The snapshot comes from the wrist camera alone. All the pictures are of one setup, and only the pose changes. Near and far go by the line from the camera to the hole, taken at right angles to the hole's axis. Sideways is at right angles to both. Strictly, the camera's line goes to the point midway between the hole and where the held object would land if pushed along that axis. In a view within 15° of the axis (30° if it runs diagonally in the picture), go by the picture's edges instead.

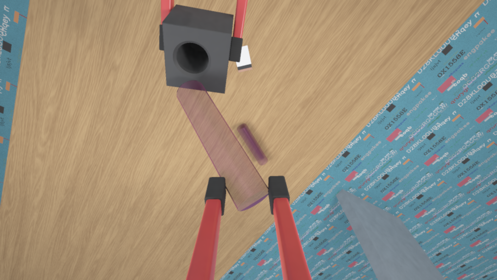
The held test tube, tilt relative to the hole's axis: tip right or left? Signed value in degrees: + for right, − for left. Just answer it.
-32
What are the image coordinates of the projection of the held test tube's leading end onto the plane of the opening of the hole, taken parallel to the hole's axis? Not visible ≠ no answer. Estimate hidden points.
(191, 86)
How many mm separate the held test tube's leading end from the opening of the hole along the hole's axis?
6.2 mm

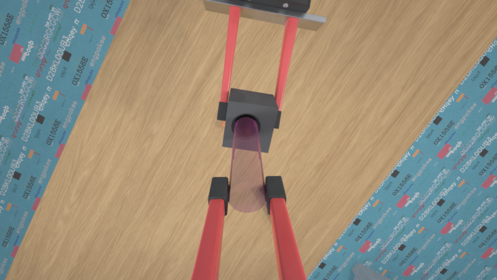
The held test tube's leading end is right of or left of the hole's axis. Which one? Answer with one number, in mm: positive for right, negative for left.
0.0
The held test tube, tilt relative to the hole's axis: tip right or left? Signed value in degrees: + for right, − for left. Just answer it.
0
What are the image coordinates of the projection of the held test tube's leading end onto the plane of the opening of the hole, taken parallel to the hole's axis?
(246, 126)
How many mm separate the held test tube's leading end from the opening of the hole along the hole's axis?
1.9 mm

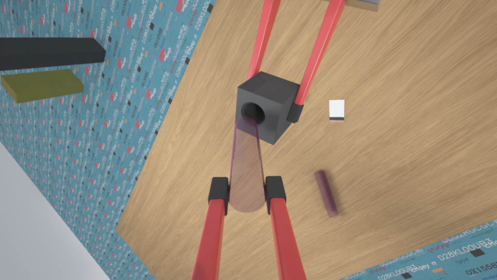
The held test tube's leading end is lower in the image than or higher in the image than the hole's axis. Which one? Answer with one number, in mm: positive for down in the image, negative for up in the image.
+4.1
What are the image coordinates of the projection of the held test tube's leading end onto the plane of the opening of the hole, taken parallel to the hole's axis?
(253, 120)
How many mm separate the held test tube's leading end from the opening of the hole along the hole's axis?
13.2 mm

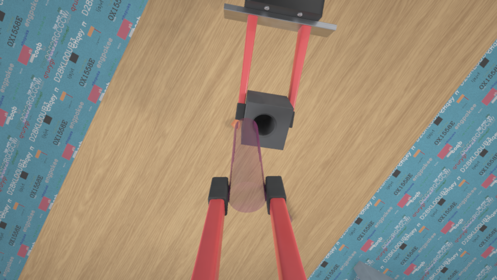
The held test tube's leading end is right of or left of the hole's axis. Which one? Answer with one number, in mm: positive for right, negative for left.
-16.9
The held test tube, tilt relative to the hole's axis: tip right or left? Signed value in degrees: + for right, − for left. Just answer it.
0
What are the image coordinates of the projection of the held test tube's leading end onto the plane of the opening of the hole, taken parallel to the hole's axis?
(246, 120)
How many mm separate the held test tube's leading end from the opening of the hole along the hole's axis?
Hard to tell from this far: about 0 to 25 mm. A closer look would settle it.

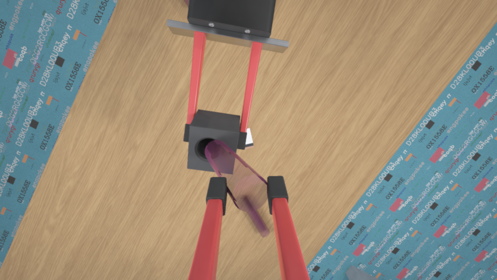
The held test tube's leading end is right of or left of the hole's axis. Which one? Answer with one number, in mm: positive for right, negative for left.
+6.7
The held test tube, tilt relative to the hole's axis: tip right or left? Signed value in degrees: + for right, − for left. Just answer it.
-14
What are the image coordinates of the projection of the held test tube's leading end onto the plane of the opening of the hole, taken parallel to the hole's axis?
(216, 148)
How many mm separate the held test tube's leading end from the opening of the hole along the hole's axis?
4.5 mm

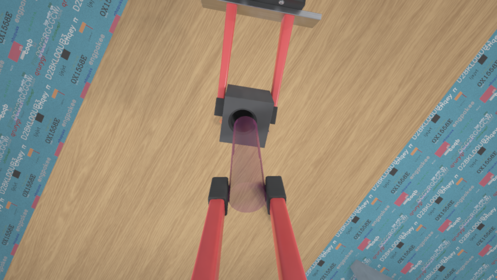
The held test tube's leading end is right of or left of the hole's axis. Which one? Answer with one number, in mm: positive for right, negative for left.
+2.7
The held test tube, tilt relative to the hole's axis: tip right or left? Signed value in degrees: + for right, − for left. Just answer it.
0
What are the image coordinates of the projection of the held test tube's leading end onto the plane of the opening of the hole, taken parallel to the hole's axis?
(245, 123)
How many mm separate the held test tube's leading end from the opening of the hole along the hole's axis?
7.7 mm

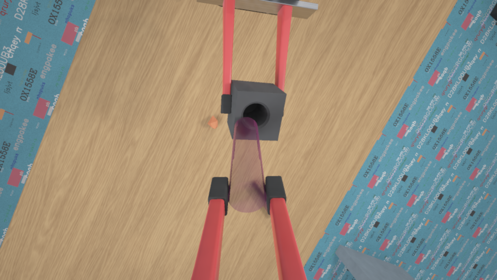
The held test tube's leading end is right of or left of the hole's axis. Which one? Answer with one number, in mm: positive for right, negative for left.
-12.8
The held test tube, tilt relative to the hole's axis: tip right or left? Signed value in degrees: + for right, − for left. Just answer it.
+9
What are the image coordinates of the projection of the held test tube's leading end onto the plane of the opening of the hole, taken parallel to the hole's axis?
(245, 126)
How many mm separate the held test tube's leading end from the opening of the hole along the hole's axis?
2.4 mm

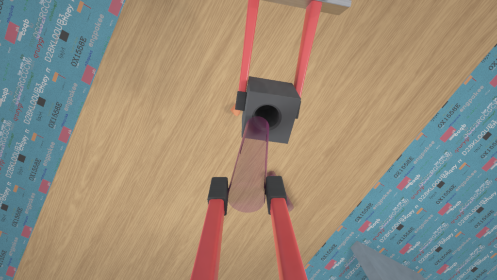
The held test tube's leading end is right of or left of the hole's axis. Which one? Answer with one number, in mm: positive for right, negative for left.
-9.5
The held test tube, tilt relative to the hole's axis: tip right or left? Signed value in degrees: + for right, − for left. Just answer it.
+6
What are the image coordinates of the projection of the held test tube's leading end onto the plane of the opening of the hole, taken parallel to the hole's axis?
(257, 125)
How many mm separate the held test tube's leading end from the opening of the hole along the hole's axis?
2.3 mm
